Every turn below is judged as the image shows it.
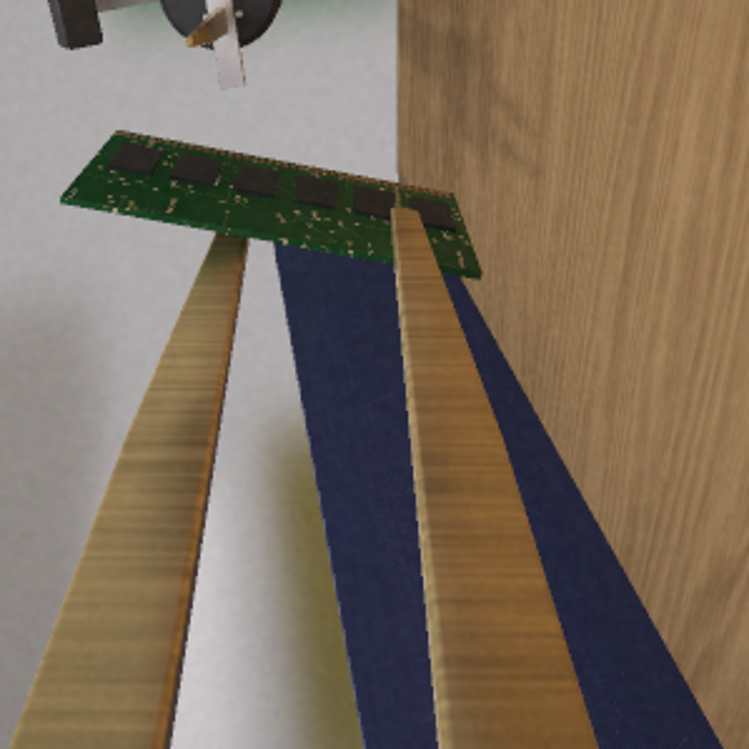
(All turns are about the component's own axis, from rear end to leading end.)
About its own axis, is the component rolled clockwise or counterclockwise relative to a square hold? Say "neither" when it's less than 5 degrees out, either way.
clockwise
